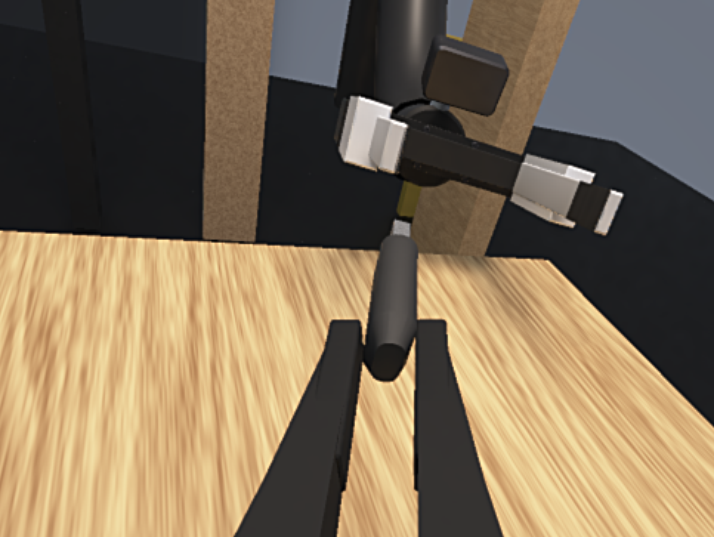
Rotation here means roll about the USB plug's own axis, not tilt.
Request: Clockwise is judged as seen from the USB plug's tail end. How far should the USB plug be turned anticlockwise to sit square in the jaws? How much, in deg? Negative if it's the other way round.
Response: +15.7
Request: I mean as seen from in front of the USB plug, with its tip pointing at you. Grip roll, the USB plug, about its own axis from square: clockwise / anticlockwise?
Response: Anticlockwise
